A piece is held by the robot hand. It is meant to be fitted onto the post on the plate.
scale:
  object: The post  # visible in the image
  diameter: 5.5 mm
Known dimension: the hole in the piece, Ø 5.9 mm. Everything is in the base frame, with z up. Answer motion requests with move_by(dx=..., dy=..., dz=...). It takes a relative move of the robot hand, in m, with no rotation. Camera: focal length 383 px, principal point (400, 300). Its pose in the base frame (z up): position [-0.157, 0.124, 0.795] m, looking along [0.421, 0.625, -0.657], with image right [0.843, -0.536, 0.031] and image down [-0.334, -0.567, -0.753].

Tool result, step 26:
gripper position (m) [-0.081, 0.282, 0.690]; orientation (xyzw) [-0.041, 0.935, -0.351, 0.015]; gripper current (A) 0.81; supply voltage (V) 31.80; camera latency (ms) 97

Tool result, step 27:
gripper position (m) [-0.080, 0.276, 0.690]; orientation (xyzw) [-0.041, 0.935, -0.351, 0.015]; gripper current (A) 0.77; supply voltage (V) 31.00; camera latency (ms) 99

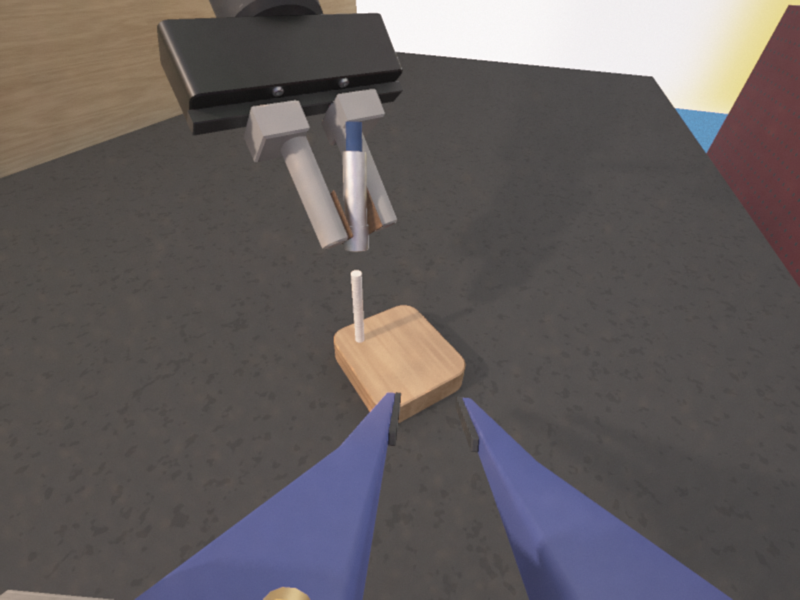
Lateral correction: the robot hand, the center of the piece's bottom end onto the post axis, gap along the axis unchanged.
move_by(dx=-0.003, dy=-0.005, dz=0.000)
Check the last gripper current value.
0.77 A
